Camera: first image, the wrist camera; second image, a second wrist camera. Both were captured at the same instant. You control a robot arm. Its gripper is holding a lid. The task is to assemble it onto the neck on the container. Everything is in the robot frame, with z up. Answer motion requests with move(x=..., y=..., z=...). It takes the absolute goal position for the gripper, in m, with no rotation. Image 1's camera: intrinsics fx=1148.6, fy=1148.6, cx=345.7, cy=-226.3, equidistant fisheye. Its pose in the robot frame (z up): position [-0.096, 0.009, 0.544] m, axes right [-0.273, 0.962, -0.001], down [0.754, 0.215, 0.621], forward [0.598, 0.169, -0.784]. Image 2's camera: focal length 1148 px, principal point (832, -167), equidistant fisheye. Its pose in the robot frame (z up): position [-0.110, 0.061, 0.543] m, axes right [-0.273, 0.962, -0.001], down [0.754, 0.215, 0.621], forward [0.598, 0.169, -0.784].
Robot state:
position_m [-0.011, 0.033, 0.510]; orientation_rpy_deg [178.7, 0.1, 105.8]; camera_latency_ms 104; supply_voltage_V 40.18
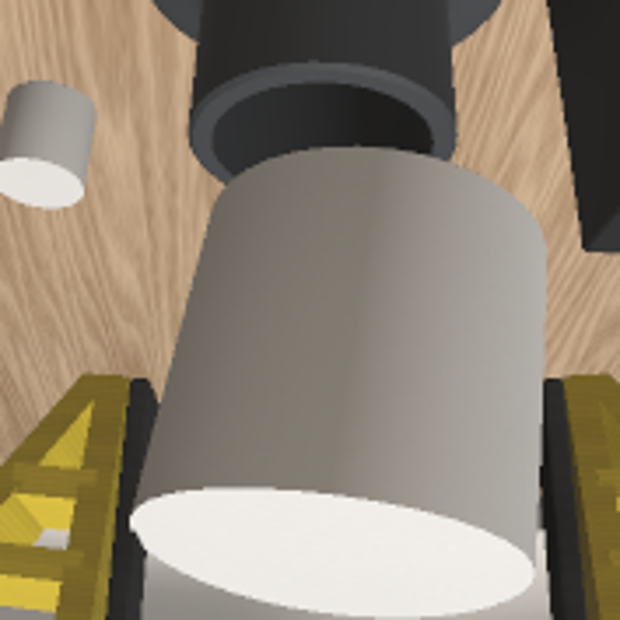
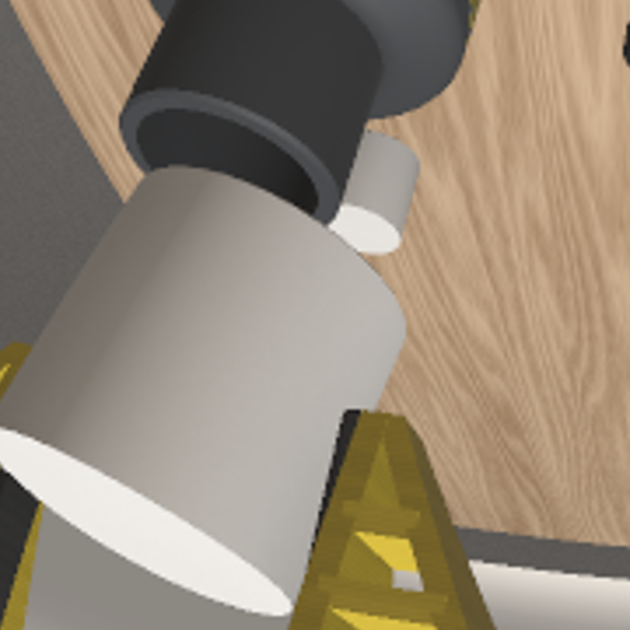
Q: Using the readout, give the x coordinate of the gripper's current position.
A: -0.011
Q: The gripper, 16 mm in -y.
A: move(x=-0.011, y=0.017, z=0.510)
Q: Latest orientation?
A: [178.7, 0.1, 105.8]
